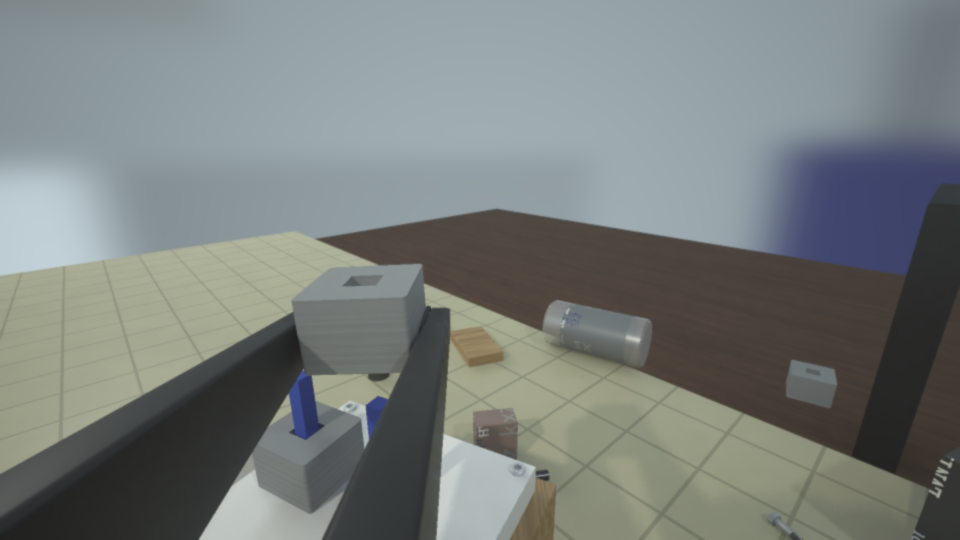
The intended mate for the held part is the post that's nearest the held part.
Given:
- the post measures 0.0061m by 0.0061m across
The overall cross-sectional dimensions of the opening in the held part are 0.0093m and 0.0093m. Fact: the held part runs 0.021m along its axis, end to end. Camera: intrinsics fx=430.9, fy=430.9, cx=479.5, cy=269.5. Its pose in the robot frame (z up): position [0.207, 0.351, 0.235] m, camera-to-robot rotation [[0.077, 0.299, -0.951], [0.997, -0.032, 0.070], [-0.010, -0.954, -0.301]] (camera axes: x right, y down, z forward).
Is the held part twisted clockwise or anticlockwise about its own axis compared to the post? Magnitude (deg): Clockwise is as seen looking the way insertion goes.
27° anticlockwise
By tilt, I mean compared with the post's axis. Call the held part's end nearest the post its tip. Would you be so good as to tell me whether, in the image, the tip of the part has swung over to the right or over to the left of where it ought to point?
It has swung 2° over to the right.
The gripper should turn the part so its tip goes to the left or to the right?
So the tip goes to the left.
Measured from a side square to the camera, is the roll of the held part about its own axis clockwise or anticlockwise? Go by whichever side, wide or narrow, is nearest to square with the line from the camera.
Clockwise
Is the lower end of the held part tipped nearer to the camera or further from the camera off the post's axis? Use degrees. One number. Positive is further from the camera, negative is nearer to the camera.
-1
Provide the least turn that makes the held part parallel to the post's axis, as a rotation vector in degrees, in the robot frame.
[-2, 1, 0]
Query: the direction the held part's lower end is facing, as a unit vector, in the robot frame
[0.01, 0.04, -1.00]
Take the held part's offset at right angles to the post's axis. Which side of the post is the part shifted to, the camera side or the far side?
The camera side, 7.3 mm.
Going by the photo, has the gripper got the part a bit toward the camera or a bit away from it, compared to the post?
A bit toward the camera, 7.3 mm.
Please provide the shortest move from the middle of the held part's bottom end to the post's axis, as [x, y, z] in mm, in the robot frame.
[-7.2, -1.0, 0.0]
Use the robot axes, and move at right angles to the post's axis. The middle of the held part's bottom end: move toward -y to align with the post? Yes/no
Yes
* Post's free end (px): (378, 402)
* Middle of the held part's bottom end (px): (372, 348)
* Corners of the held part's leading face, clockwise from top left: (339, 329), (428, 326), (413, 372), (303, 376)
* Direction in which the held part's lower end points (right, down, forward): [0.05, 0.95, 0.29]
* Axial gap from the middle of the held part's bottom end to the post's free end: 23.3 mm
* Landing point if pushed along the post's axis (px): (378, 416)
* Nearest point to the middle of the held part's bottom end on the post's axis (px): (372, 337)
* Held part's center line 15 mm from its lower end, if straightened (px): (367, 300)
